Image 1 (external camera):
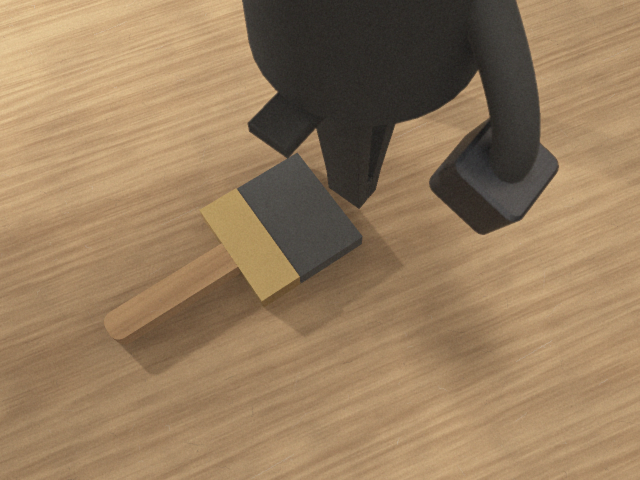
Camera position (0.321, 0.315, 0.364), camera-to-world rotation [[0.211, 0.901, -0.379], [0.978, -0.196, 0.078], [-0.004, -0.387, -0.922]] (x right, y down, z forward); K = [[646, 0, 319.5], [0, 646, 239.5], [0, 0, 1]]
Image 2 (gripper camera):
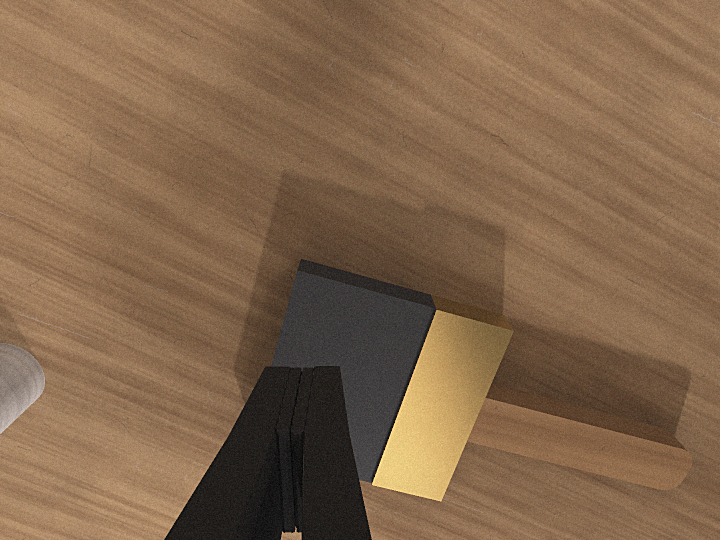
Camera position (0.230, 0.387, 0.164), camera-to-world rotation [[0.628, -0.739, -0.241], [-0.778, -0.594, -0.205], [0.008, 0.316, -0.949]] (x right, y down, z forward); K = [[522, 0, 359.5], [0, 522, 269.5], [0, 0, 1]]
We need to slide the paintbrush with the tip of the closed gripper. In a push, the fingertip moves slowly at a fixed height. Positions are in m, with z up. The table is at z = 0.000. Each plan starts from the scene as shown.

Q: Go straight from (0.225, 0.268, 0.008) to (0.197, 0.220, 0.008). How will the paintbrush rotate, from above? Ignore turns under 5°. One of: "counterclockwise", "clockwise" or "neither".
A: clockwise

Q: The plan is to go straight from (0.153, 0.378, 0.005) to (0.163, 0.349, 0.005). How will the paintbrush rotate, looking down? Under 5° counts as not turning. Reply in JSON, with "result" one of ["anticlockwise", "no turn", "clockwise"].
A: {"result": "no turn"}

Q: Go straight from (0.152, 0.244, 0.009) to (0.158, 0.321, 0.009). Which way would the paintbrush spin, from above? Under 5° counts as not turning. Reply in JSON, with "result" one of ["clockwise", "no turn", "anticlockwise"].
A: {"result": "clockwise"}

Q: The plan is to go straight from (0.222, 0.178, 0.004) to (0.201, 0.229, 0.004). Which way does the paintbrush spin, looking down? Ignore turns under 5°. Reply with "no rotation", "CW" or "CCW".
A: no rotation

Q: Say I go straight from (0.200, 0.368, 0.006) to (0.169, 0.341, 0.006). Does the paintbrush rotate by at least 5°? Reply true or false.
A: true

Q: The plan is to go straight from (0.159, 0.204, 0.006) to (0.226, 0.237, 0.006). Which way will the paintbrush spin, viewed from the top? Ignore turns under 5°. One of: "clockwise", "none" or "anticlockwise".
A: anticlockwise

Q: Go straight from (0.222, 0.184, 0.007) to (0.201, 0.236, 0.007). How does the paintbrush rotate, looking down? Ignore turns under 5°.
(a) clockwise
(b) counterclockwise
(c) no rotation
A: c

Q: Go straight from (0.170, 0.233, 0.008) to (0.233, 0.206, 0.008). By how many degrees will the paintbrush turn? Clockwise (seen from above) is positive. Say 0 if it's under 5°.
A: -12

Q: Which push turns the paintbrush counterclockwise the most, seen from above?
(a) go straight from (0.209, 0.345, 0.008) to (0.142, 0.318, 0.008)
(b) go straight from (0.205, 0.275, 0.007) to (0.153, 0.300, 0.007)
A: (a)

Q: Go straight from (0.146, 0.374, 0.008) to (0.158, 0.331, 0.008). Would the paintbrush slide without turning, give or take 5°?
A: Yes
